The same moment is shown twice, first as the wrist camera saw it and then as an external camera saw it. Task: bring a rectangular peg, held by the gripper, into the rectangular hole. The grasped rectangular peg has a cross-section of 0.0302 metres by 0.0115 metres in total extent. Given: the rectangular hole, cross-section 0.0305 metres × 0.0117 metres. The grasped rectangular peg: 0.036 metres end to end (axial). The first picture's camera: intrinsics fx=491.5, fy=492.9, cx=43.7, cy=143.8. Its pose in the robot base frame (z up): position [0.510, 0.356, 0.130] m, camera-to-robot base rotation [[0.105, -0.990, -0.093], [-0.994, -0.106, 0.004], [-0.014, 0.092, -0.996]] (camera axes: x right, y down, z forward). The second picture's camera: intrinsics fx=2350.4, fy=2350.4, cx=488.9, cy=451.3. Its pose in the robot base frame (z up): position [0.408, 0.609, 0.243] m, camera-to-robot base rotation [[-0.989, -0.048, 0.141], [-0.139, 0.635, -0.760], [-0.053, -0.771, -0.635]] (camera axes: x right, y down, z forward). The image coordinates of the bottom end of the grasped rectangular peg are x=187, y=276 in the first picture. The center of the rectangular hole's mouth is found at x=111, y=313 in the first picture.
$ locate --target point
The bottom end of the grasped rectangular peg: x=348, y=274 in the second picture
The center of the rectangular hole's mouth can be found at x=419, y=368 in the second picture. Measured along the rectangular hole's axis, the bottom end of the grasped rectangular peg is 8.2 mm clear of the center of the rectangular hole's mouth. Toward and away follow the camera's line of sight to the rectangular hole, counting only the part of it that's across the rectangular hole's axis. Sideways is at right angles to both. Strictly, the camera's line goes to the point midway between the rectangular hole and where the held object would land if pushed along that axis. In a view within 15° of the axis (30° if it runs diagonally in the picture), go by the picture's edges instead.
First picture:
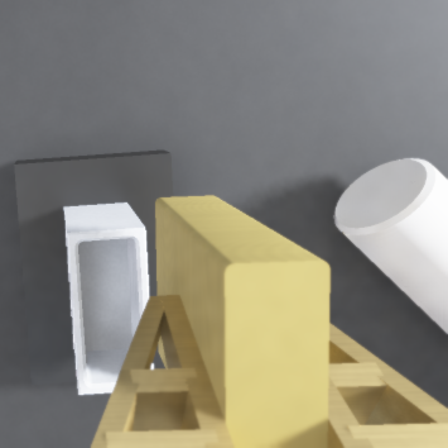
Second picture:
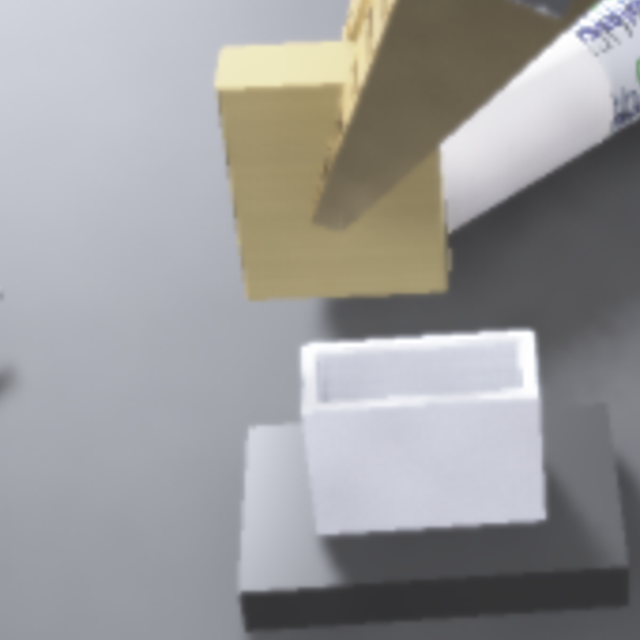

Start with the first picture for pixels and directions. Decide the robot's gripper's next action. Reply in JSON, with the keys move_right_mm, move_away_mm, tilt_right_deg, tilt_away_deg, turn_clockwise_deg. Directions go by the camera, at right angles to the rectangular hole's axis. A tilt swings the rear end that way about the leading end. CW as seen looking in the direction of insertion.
{"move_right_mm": -16.5, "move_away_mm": 3.9, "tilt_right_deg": 0, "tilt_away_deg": 0, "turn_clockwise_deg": -2}
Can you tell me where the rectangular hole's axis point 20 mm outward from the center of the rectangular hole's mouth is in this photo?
x=126, y=366
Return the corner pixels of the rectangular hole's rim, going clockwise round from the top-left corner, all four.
x=77, y=242, x=135, y=238, x=144, y=382, x=87, y=385
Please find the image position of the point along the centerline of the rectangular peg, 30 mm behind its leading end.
x=254, y=363
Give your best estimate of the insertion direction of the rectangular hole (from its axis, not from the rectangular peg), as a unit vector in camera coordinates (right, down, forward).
[0.01, -0.09, 1.00]
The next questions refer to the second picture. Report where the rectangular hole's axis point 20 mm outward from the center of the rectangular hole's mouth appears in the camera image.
x=408, y=257
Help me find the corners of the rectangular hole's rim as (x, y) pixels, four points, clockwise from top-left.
x=316, y=351, x=520, y=338, x=524, y=386, x=315, y=400
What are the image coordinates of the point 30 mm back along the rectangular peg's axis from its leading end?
x=329, y=101
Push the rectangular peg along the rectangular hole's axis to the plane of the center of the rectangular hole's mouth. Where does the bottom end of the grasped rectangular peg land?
x=353, y=318
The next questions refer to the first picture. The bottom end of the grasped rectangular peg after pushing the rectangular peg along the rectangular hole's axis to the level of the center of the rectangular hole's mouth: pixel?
x=176, y=262
